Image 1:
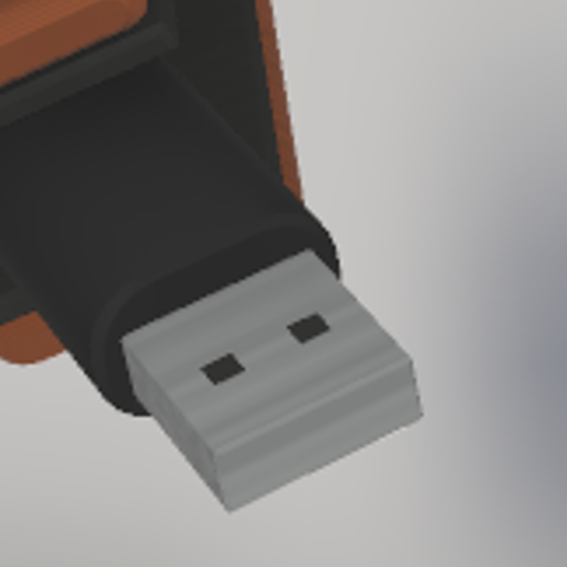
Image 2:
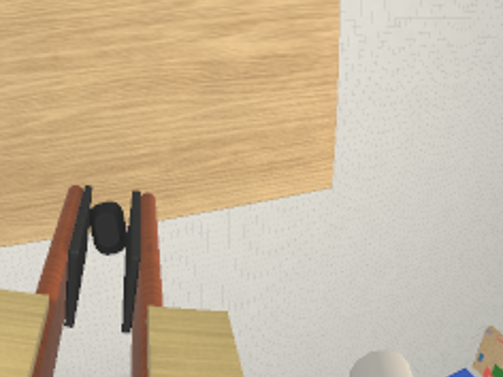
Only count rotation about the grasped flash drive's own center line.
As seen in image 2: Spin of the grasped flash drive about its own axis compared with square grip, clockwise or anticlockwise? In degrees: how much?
18° anticlockwise
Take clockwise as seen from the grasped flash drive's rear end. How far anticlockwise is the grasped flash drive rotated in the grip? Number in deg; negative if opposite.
18
